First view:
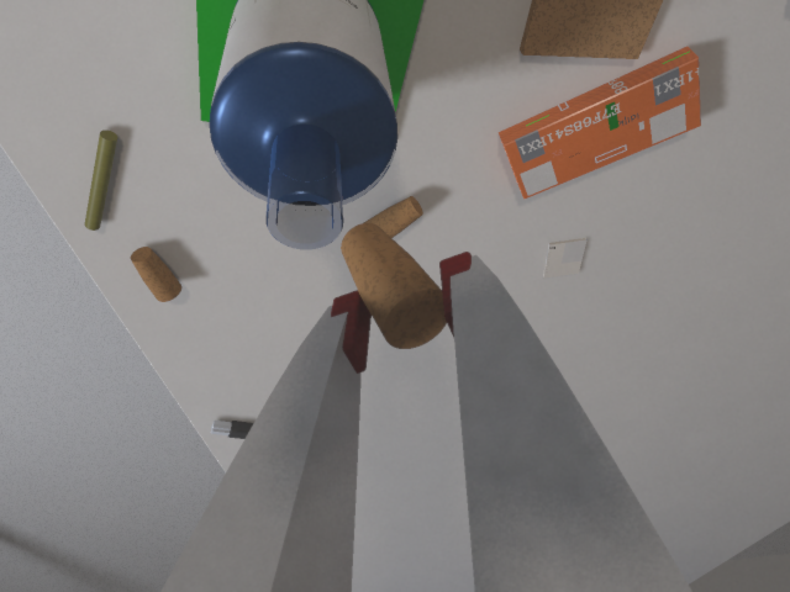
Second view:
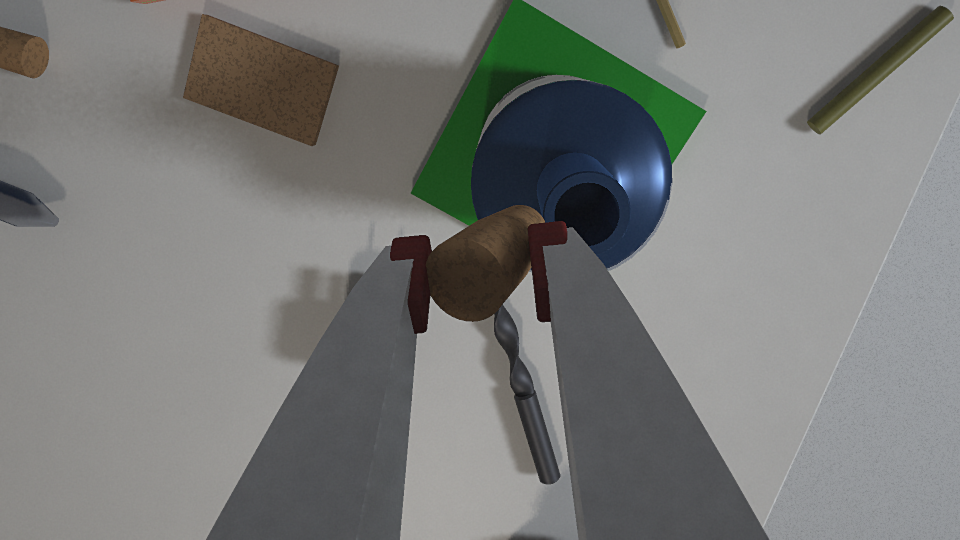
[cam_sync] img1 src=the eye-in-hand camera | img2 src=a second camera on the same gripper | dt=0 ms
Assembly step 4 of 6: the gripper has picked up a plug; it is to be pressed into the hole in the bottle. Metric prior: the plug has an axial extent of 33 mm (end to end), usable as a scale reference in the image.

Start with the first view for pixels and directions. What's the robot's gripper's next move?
Tilt the plug's tail end 18° to the left and 11° further from the camera, pivoting on its tip. Move the plug 15.6 mm to the left and 5.9 mm further from the camera. Then slide it straight in.
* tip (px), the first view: [362, 243]
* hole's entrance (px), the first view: [305, 223]
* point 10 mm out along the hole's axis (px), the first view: [304, 247]
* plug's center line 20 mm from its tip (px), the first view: [393, 286]
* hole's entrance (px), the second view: [586, 214]
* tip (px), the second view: [521, 230]
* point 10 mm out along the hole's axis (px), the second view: [591, 224]
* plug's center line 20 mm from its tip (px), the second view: [490, 258]
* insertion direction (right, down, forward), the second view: [0.04, -0.30, 0.95]
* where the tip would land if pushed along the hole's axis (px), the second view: [520, 215]
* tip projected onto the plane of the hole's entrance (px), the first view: [359, 206]

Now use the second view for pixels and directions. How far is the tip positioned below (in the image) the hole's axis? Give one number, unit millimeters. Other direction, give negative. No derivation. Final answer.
0.4

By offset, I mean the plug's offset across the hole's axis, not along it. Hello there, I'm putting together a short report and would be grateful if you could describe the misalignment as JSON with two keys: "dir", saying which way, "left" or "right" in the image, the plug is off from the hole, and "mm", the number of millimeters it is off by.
{"dir": "left", "mm": 16.7}

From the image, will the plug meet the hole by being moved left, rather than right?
No
